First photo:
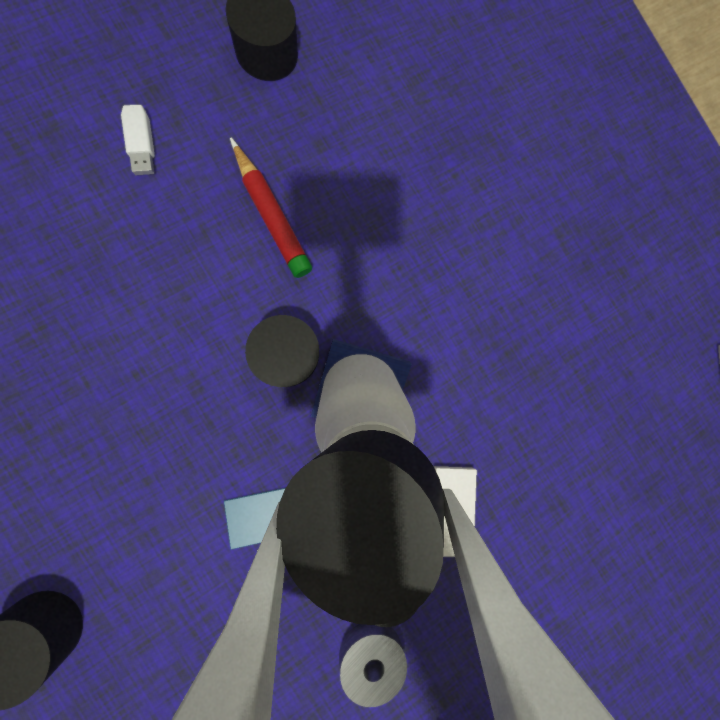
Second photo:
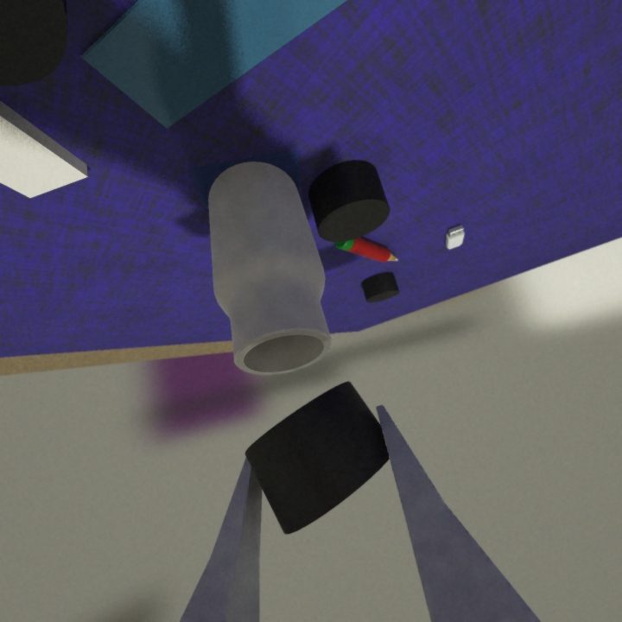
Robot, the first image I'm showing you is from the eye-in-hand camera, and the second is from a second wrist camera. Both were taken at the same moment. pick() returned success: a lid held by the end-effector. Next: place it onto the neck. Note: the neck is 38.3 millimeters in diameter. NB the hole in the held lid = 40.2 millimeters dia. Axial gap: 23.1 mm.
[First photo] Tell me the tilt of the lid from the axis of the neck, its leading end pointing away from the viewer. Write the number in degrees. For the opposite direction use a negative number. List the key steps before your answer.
Leading end at [375, 496]
20 mm back along its center line: [359, 526]
If it were straight, that would be at [381, 543]
The difference has a component of 16.0 px toward the viewer
At about 3.16 px/mm, that's 16.0 / 3.16 = 5.1 mm
Its rear end leans asin(5.1 / 20) = 15° that way, so its leading end points away from the viewer
Answer: 15

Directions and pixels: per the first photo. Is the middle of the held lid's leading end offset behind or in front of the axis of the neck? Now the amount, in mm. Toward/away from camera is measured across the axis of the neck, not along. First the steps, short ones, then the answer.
The first photo: leading end at [375, 496], neck at [370, 467]
The second photo: leading end at [300, 416], neck at [284, 355]
Let g be the gap along the axis, d the offset away from the first photo's camera, and s the offset to the right in the first photo
s ≈ 0.4 mm
In the first photo it looks 9.2 mm out along the axis: 0.52 g + 0.85 d = 9.2
In the second photo it looks 22.4 mm out along the axis: 0.91 g - 0.37 d + 0.19 s = 22.4
Solving: g = 23.2 mm, d = -3.4 mm
Answer: 3.4 mm in front

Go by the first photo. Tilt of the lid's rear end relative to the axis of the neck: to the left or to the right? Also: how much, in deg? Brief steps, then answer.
Leading end at [375, 496]
20 mm back along its center line: [359, 526]
If it were straight, that would be at [381, 543]
The difference has a component of 19.4 px to the left
At about 3.74 px/mm, that's 19.4 / 3.74 = 5.2 mm
Its rear end leans asin(5.2 / 20) = 15° that way, so its leading end points to the right
Answer: 15° left
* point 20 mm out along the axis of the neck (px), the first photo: [374, 499]
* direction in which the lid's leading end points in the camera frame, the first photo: [0.25, -0.01, 0.97]
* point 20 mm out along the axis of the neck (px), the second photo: [294, 406]
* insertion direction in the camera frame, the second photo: [-0.22, -0.82, 0.53]
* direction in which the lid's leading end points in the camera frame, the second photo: [-0.55, -0.76, 0.36]
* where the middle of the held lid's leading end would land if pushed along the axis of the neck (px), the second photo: [288, 358]
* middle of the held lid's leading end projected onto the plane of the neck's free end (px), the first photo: [370, 459]
